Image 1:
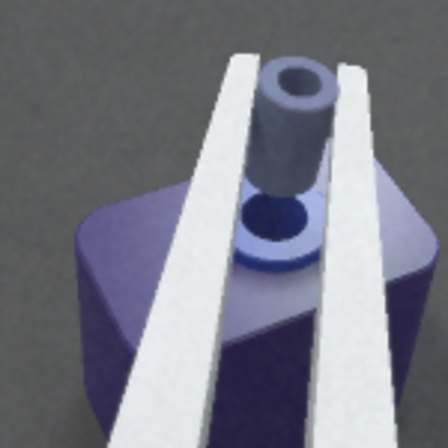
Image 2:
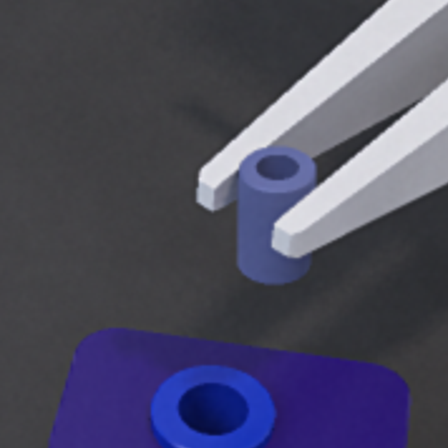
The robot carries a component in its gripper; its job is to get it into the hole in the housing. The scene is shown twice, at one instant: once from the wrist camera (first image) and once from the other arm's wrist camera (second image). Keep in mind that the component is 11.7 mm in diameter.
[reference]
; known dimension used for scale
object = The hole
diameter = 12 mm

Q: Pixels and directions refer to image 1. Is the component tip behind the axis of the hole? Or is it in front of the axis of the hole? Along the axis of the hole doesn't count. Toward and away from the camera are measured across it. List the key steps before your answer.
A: Image 1: leading end at [279, 168], hole at [274, 215]
Image 2: leading end at [274, 260], hole at [213, 408]
Let g be the gap along the axis, d the offset away from image 1's camera, and s the offset to the right in image 1
s ≈ 0.1 mm
In image 1 it looks 7.2 mm out along the axis: 0.68 g + 0.74 d = 7.2
In image 2 it looks 24.4 mm out along the axis: 0.67 g - 0.59 d + 0.45 s = 24.4
Solving: g = 24.8 mm, d = -13.1 mm
So: in front
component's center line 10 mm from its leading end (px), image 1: [290, 121]
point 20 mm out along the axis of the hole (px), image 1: [283, 133]
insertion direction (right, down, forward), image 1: [-0.08, 0.72, 0.69]
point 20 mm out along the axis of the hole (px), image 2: [220, 324]
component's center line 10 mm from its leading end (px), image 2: [275, 210]
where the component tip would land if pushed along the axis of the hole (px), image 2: [261, 367]
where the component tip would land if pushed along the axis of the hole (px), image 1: [268, 272]

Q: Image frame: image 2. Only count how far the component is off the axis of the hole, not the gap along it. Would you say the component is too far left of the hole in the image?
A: No
